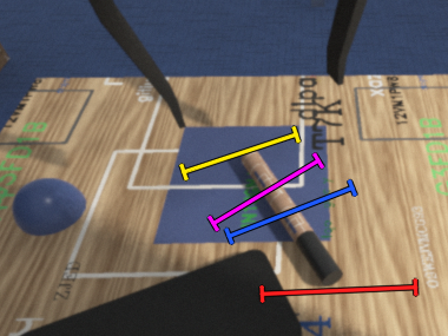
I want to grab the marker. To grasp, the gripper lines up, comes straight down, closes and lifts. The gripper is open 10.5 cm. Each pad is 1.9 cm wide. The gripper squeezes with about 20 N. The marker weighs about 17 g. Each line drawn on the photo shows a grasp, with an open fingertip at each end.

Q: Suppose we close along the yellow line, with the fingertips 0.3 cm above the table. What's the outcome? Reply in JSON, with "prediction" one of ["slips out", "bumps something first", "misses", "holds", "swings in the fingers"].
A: {"prediction": "misses"}
